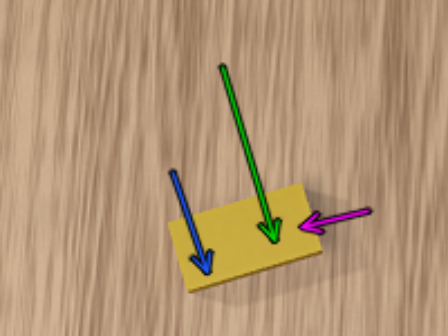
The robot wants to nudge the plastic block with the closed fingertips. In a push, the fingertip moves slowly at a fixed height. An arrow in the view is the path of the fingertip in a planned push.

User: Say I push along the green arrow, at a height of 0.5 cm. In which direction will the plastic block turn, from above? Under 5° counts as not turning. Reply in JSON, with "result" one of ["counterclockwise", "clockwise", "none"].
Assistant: {"result": "clockwise"}
